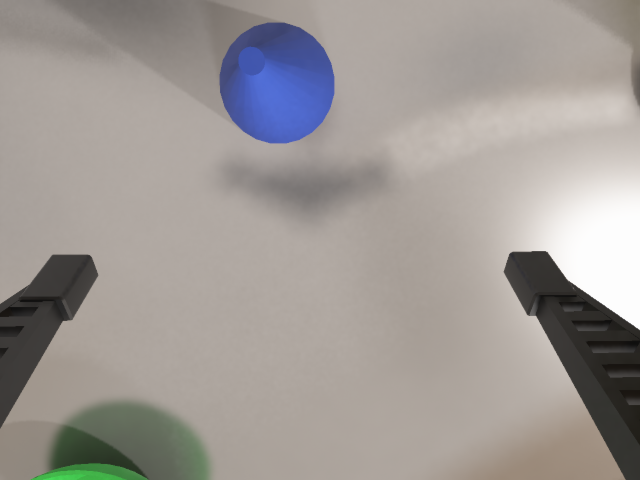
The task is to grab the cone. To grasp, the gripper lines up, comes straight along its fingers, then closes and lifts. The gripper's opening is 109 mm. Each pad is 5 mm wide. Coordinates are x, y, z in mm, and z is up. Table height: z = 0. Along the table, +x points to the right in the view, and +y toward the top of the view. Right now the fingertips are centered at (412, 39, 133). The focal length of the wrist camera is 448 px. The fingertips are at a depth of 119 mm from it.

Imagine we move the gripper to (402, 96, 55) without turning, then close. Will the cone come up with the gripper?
Yes.

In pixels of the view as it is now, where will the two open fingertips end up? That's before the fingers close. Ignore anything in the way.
(143, 64) and (415, 64)

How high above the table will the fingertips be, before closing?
55 mm
